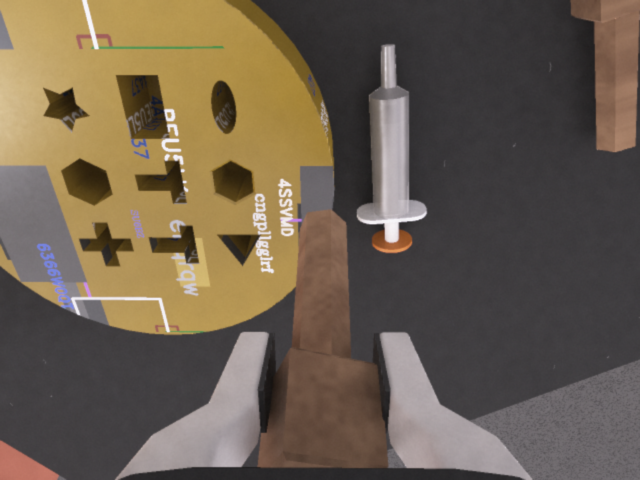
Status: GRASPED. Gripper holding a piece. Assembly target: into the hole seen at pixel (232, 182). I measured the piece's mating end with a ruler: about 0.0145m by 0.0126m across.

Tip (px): (322, 225)
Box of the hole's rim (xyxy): [212, 162, 253, 201]
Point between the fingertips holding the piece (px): (324, 352)
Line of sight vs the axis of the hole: 27°
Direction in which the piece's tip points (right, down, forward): [0.02, -0.71, 0.70]
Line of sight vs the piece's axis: 43°
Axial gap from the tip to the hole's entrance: 30 mm
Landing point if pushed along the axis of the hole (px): (323, 184)
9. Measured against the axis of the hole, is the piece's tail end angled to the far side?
Yes
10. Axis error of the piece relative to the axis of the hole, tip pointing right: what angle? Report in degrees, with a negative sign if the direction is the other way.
-3
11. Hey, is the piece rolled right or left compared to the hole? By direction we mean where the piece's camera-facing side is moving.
Right
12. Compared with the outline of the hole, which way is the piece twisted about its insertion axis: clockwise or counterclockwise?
It's twisted clockwise.
